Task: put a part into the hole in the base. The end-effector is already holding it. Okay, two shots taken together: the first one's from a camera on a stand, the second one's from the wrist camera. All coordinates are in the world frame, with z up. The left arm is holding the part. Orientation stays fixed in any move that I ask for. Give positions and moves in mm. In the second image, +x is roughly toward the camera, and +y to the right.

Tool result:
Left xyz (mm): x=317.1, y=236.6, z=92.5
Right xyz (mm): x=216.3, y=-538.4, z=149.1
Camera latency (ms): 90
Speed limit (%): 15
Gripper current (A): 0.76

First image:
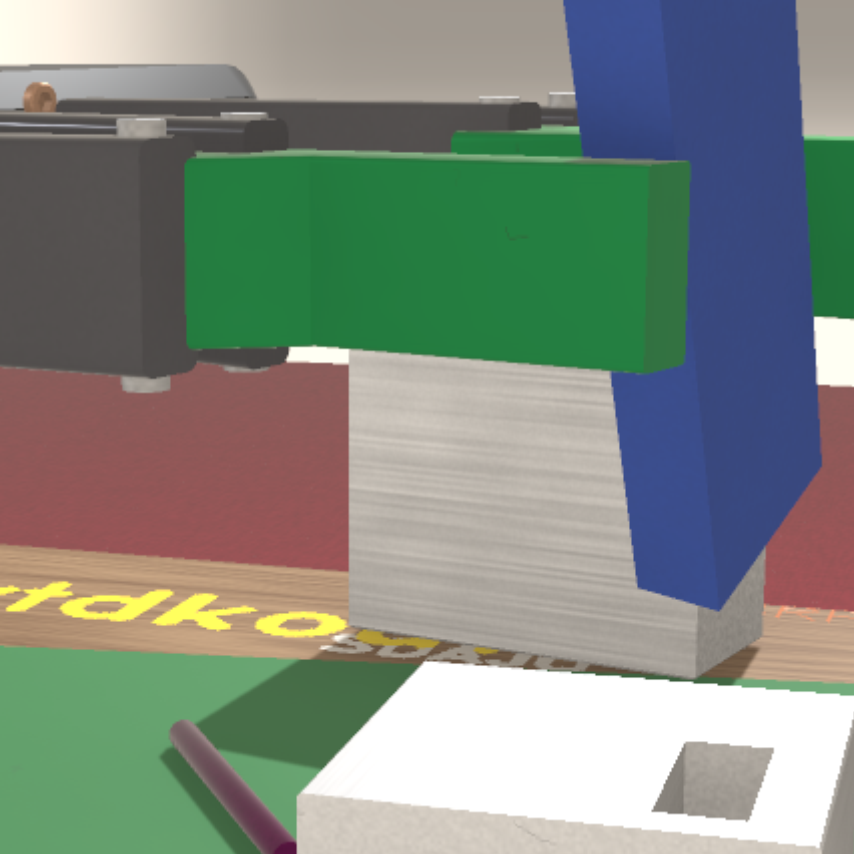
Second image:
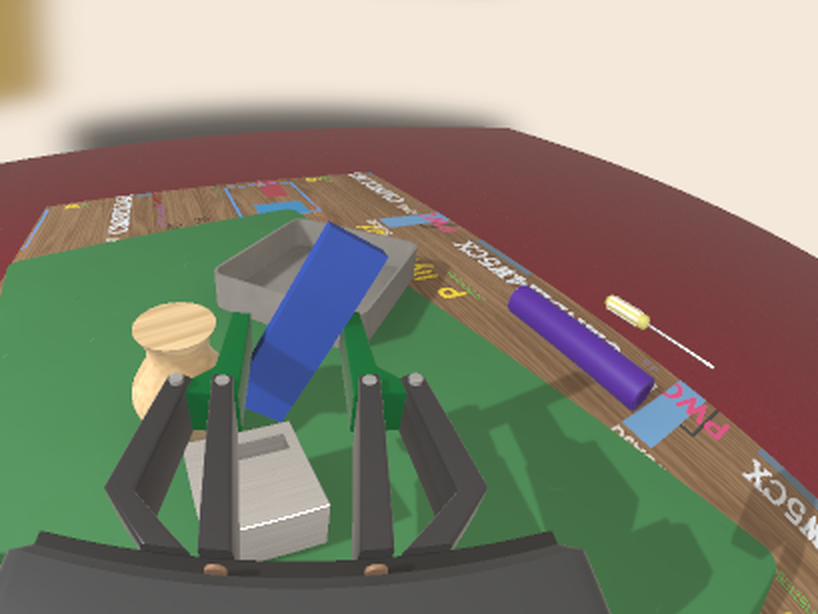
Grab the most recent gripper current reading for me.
0.76 A

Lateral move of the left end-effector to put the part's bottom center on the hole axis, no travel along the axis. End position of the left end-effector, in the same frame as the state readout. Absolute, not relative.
x=317.5, y=237.4, z=92.5

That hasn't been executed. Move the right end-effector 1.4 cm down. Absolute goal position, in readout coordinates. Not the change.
x=216.3, y=-538.4, z=135.1
